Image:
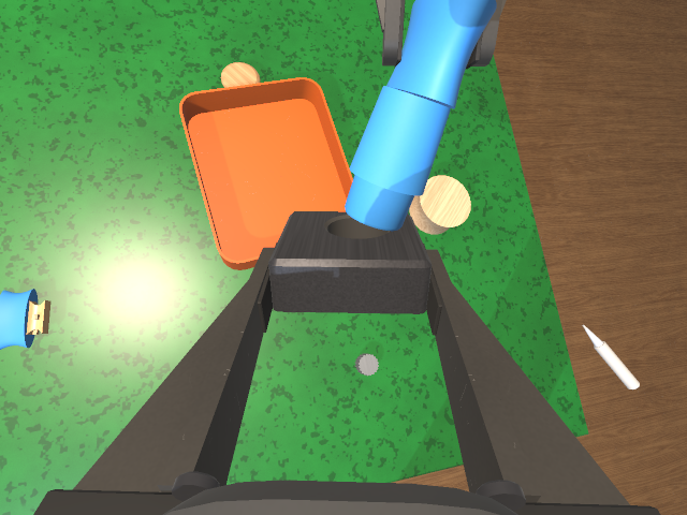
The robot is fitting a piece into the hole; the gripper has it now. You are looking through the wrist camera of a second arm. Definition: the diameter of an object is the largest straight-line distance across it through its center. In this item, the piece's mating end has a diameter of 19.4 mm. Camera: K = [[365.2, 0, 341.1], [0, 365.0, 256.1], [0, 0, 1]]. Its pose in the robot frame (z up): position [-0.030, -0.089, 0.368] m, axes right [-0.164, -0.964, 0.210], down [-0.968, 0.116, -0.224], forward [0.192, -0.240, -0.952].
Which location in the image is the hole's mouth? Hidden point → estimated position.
(357, 225)
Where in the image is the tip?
(372, 217)
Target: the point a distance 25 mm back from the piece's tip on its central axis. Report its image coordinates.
(401, 140)
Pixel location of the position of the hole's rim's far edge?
(358, 215)
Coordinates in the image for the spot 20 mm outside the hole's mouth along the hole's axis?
(359, 163)
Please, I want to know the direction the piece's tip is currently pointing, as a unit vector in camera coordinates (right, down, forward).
[-0.30, 0.86, 0.41]
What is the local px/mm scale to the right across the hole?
3.1
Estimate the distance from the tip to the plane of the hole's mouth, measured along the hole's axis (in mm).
2.9
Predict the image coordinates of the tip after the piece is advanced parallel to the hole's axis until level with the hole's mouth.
(372, 226)
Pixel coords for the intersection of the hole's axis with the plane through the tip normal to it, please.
(358, 217)
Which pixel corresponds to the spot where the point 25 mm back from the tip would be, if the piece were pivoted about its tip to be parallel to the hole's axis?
(376, 136)
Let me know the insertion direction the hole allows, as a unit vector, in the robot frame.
[-0.78, 0.00, -0.62]
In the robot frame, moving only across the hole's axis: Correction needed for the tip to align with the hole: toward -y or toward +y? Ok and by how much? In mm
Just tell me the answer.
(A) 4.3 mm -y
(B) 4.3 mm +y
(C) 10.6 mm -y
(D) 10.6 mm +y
B
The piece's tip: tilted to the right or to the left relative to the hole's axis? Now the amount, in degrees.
17 degrees left
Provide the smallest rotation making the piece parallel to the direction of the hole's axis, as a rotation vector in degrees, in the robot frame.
[-10, 4, 13]
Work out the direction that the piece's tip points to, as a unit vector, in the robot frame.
[-0.71, 0.29, -0.64]
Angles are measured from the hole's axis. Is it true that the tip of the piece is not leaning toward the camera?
No
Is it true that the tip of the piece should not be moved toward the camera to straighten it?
Yes
